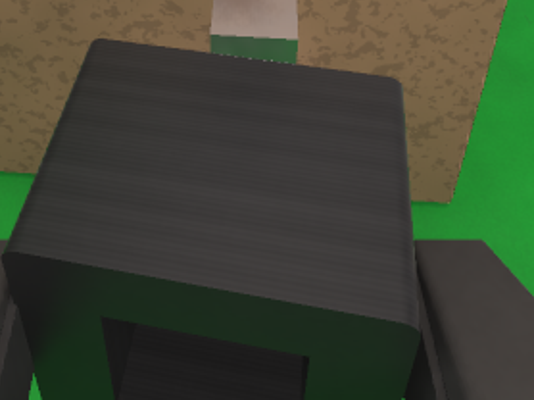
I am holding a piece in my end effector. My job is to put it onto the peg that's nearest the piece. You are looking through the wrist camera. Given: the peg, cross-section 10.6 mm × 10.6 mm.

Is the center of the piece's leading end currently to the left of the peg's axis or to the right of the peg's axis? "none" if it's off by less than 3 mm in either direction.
none
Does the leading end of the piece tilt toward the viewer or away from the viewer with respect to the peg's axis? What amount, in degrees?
Toward, 1°
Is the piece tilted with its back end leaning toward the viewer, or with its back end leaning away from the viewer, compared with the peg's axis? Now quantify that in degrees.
Away, 1°
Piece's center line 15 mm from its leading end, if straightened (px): [232, 304]
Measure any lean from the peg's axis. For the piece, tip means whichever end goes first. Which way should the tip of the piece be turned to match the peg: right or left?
Left
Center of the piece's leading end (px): [239, 154]
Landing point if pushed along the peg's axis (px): [243, 66]
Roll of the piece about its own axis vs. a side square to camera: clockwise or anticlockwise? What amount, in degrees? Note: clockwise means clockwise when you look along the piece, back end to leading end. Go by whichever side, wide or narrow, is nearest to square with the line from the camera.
Anticlockwise, 5°
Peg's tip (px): [252, 68]
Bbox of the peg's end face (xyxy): [209, 34, 298, 99]
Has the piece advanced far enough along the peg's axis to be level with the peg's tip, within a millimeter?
No
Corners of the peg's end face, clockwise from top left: [210, 34], [298, 39], [293, 99], [209, 94]
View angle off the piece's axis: 56°
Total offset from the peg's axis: 0.11 cm
